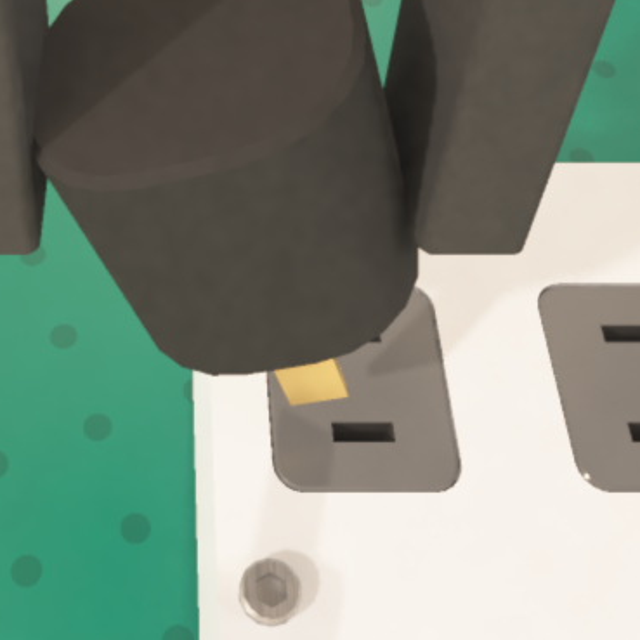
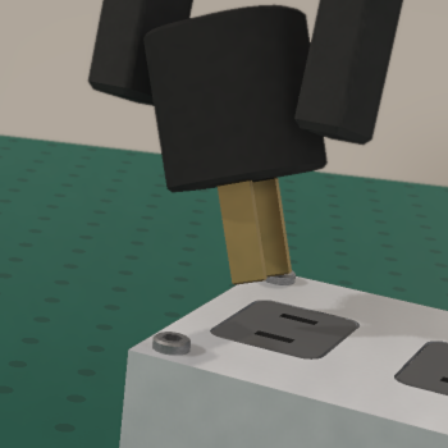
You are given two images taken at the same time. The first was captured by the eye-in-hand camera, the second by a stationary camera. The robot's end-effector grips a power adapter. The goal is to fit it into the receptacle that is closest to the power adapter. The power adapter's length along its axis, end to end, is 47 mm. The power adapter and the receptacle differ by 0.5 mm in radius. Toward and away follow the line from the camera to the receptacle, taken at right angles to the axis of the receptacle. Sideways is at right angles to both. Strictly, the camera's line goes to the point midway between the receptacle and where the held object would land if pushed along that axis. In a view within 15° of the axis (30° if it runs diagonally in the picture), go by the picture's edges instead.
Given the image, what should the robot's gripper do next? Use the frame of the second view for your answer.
Tilt the power adapter's top 16.2° to the right and 13.9° toward the viewer, pivoting on its bottom. Move the power adapter 5.6 mm to the right and 2.7 mm toward the viewer. Then slide it straight in.
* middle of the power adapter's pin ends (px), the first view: (314, 347)
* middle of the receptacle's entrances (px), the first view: (357, 381)
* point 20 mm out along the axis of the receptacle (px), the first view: (391, 303)
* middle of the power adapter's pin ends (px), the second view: (262, 279)
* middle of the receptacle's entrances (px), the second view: (286, 327)
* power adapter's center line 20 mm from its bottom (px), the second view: (246, 171)
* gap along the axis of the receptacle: 7.9 mm
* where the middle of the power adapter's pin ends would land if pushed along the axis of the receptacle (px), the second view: (257, 319)
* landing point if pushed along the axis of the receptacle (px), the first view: (305, 376)
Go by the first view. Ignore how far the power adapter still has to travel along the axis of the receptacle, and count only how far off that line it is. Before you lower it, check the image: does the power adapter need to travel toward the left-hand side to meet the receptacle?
No
